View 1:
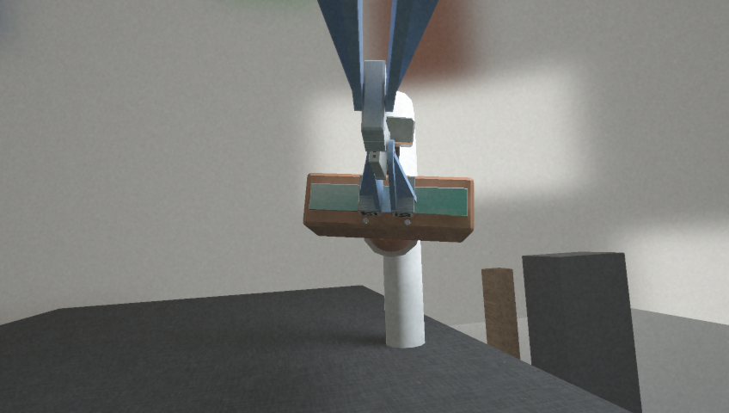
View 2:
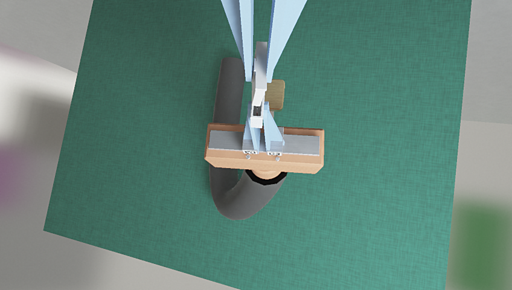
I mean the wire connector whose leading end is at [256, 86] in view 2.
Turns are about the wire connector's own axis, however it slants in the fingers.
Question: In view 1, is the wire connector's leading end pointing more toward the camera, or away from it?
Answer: toward
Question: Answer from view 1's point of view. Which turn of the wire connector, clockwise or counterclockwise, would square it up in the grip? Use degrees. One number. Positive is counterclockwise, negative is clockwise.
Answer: 2
